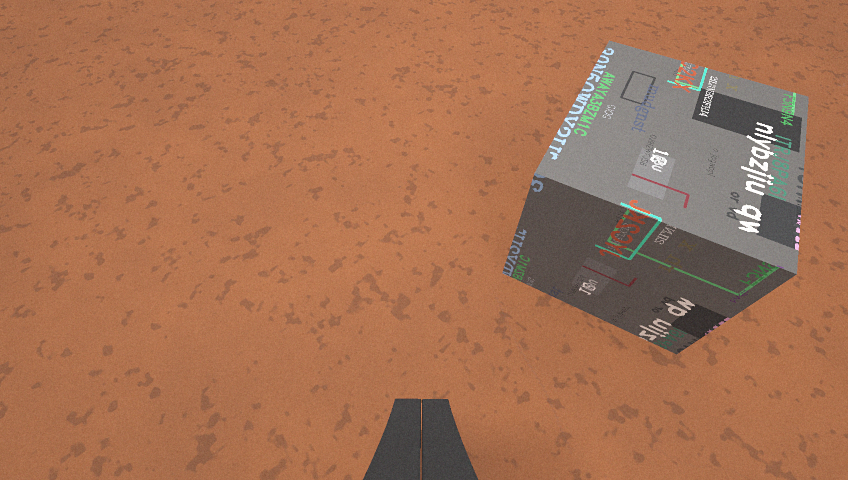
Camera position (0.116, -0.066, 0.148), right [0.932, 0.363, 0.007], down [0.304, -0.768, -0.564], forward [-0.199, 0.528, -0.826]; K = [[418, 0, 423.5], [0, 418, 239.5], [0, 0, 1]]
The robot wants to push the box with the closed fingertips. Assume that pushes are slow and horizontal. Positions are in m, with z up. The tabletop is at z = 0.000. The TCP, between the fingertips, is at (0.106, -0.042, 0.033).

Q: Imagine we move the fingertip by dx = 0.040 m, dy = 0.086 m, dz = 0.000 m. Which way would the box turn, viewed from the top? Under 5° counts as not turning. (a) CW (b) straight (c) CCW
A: b
